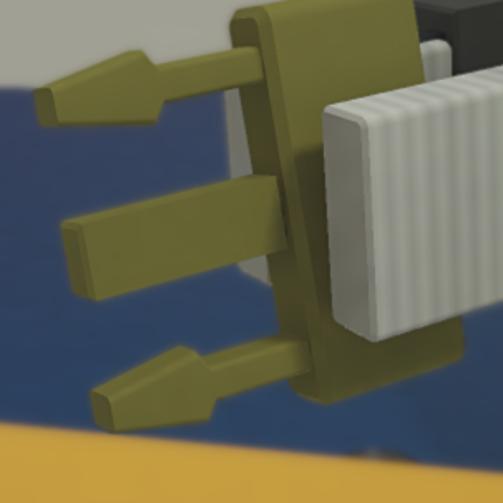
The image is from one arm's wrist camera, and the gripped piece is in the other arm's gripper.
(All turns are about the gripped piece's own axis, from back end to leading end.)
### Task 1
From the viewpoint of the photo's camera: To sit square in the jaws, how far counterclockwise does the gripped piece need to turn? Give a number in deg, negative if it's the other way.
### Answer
-11
